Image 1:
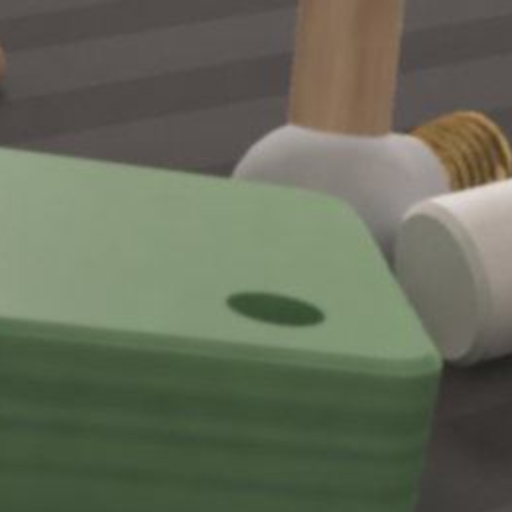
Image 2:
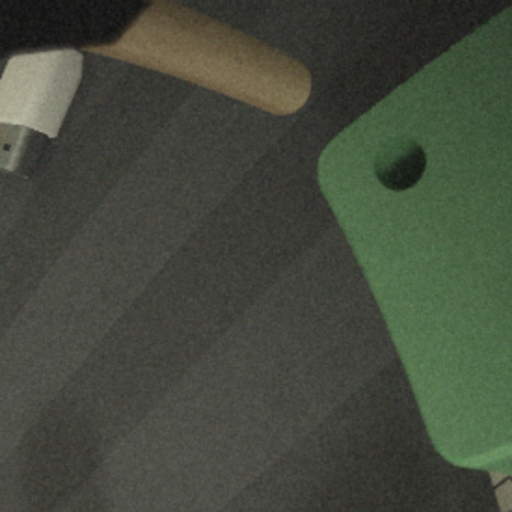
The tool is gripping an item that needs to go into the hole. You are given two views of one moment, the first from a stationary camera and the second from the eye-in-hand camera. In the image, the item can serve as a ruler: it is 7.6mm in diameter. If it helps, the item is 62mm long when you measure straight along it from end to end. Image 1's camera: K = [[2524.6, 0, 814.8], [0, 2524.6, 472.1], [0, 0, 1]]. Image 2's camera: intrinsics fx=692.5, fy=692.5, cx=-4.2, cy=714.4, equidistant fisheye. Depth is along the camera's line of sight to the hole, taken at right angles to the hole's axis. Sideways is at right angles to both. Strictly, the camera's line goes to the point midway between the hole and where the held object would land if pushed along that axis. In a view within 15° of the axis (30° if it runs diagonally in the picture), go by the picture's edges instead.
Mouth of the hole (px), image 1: [275, 309]
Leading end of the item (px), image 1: [338, 128]
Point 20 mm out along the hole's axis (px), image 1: [317, 63]
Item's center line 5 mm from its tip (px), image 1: [345, 61]
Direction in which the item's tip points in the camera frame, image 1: [-0.15, 0.96, 0.22]
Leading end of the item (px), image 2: [282, 85]
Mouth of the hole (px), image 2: [399, 162]
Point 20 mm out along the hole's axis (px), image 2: [291, 101]
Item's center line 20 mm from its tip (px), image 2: [149, 30]
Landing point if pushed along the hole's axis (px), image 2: [371, 134]
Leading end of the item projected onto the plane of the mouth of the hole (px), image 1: [302, 336]

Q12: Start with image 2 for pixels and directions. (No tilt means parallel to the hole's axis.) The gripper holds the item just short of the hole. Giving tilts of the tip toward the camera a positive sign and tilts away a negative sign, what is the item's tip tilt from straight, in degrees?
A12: -8°

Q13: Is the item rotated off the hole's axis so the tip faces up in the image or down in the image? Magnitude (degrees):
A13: Up, 1 degree

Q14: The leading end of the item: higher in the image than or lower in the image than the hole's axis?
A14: Higher

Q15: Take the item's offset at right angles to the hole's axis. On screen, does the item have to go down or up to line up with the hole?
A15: Down

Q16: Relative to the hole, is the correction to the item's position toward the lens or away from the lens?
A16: Toward the lens

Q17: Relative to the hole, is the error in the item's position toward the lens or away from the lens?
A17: Away from the lens

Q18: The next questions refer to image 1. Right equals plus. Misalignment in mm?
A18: 2.4 mm

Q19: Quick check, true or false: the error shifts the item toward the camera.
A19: True
